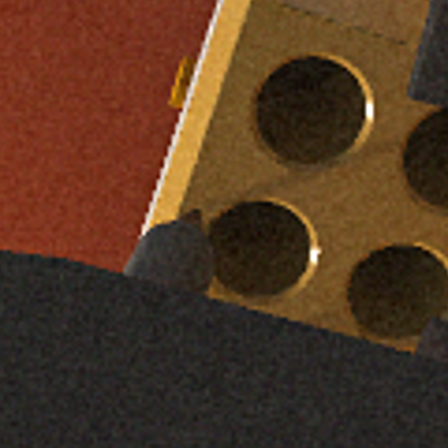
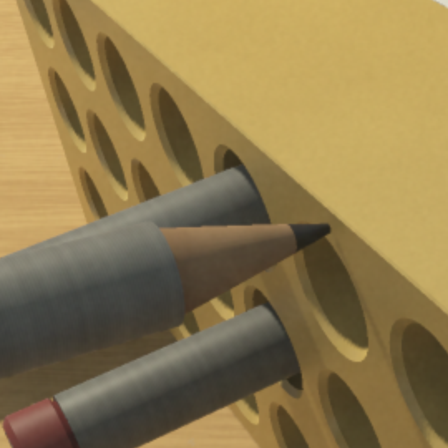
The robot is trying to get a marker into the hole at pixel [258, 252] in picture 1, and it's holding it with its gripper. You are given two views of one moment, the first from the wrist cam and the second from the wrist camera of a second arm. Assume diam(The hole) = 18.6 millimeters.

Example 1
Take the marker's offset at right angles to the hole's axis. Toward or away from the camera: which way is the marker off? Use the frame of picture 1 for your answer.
Toward the camera

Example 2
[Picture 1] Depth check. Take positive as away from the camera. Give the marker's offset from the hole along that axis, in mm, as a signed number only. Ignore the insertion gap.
-8.0

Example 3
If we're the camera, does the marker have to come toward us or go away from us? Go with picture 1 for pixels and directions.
away from us

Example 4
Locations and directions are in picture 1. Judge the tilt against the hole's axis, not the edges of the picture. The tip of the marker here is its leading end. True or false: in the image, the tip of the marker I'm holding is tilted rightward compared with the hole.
True

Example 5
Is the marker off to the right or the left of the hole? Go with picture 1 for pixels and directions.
It's off to the left.

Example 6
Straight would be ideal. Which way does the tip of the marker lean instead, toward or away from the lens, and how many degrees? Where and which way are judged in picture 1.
Away from the lens, 3°

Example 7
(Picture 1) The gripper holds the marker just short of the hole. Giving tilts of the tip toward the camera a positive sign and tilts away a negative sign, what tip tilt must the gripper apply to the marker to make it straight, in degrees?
+3°
